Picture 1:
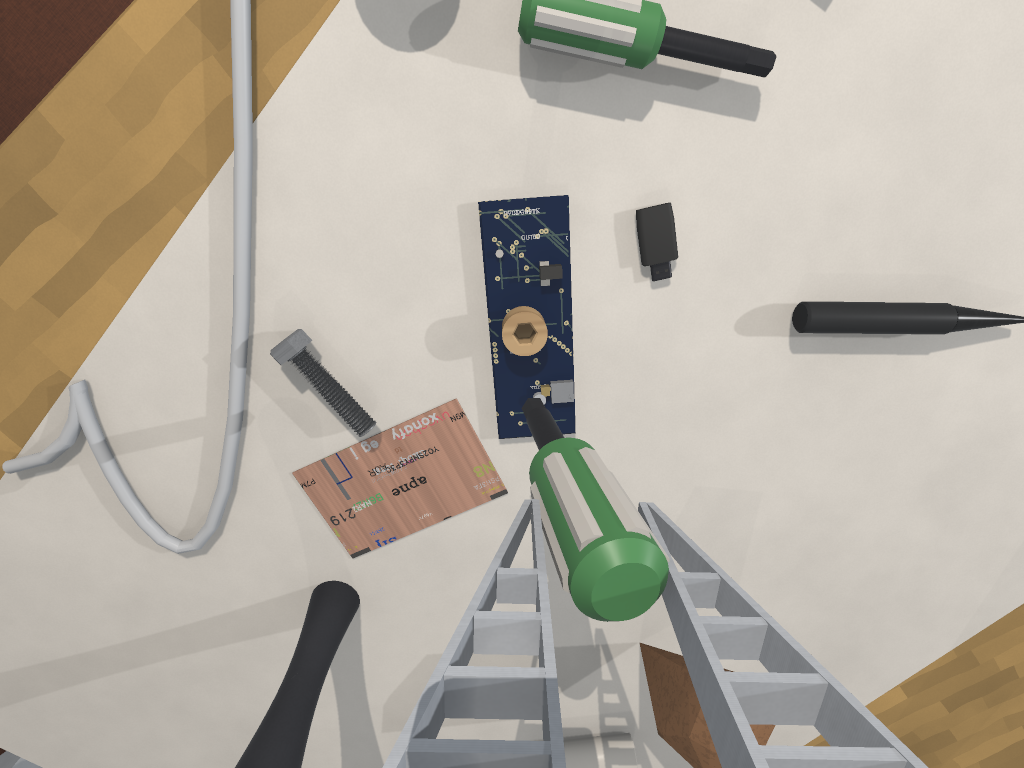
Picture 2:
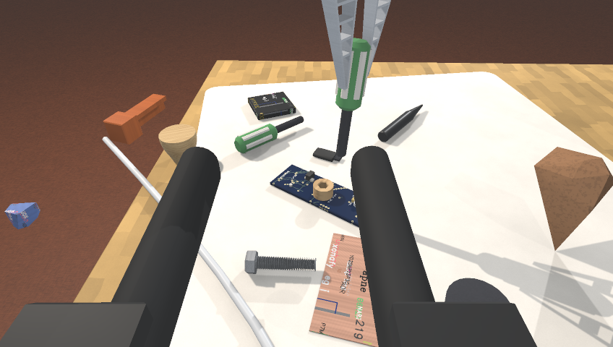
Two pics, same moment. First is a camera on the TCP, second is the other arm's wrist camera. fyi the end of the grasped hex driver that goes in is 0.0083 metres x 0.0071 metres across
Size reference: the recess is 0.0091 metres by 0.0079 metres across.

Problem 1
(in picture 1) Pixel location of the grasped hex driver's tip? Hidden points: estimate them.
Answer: (533, 407)
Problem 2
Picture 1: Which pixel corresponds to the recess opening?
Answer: (524, 334)
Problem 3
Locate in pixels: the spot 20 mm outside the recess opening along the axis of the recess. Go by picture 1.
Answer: (527, 348)
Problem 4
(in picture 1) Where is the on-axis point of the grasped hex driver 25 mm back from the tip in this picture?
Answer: (549, 439)
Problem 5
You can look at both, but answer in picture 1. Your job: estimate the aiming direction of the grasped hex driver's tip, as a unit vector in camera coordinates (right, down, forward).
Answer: [-0.15, -0.33, 0.93]
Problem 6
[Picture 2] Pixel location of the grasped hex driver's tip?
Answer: (340, 155)
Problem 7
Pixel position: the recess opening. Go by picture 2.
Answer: (323, 184)
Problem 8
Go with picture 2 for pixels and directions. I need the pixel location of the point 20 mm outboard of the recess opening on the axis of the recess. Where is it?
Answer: (324, 167)
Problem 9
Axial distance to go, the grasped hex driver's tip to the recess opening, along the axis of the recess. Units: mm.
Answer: 39 mm
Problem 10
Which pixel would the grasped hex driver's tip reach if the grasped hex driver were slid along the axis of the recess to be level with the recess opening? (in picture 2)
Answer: (337, 191)
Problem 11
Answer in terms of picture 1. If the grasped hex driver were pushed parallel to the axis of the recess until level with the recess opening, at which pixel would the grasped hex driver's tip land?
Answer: (526, 370)
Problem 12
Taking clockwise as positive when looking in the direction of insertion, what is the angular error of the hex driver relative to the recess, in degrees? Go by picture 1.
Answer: 6°
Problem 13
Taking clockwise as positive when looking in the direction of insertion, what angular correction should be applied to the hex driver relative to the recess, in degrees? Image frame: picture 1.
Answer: -6°
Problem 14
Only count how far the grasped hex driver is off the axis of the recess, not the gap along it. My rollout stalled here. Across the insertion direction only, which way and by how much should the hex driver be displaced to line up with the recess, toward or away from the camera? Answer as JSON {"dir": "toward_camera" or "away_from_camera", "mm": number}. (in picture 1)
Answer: {"dir": "toward_camera", "mm": 15}
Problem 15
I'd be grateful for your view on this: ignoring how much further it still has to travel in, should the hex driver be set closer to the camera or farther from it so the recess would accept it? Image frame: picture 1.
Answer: closer
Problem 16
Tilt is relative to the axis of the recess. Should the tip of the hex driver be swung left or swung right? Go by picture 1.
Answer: It should be swung right.
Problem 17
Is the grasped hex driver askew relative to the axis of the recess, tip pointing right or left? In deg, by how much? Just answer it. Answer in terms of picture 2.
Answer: 4° left
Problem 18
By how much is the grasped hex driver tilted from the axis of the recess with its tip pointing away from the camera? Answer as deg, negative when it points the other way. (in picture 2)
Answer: -6
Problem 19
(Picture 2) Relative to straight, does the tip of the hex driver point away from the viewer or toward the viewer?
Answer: toward
